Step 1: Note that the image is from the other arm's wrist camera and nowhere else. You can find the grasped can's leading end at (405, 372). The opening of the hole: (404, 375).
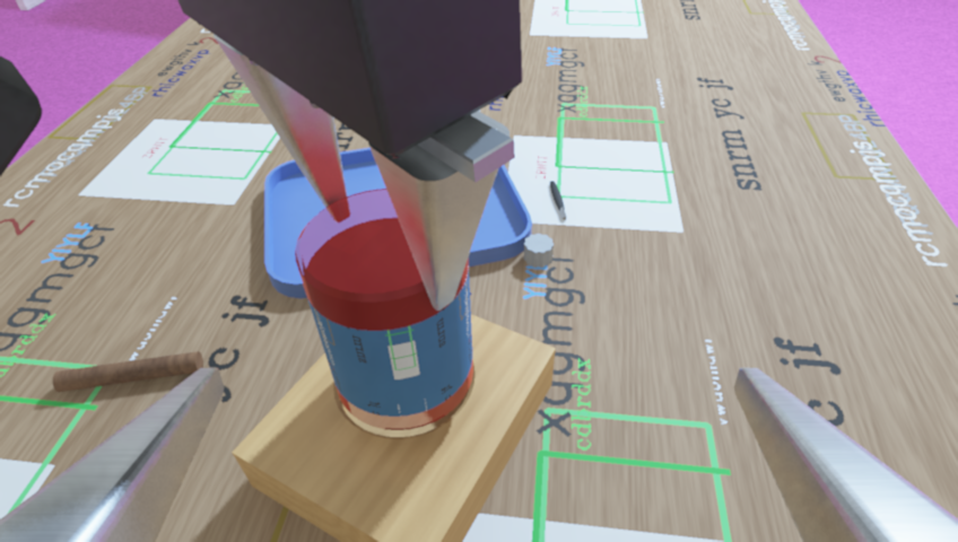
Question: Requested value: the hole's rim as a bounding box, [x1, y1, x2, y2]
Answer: [337, 325, 470, 434]

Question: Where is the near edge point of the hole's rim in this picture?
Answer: (414, 432)

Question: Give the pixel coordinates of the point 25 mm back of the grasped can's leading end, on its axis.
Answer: (399, 337)

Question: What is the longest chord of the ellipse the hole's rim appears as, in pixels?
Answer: 134

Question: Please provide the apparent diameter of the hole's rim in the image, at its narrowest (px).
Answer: 107

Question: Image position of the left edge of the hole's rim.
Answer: (337, 389)

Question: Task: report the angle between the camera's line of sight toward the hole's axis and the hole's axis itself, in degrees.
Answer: 37

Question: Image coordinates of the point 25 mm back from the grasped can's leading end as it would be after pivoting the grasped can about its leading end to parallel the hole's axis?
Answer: (399, 337)

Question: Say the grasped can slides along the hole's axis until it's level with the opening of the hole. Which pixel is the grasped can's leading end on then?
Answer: (407, 386)

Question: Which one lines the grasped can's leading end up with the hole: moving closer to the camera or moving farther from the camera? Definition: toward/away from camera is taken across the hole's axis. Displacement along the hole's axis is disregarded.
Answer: Farther

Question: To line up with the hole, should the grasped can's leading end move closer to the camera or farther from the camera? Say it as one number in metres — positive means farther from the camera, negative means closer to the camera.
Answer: +0.0065
